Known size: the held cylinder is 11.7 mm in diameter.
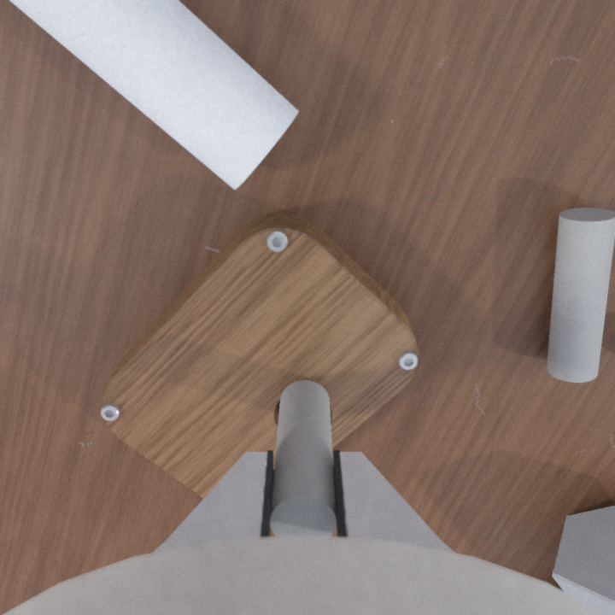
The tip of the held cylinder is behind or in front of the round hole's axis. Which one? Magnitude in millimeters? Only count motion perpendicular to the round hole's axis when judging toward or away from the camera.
4.7 mm in front

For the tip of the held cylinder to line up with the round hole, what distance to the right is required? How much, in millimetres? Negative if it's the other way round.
-0.4

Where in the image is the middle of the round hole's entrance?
(303, 415)

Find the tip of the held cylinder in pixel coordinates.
(304, 401)

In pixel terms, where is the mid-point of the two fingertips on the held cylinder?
(303, 461)

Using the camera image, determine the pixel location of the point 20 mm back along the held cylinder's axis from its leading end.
(304, 453)

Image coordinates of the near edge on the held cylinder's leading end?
(304, 380)

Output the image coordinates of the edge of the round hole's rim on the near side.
(303, 390)

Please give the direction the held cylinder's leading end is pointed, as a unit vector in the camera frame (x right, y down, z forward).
[0.01, -0.41, 0.91]

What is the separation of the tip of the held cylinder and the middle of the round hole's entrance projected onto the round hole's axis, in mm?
1.2

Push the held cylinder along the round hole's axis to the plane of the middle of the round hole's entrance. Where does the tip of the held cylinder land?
(304, 399)

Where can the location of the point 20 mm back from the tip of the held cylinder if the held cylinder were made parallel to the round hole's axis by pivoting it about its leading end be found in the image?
(304, 453)

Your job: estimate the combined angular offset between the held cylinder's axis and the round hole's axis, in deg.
1
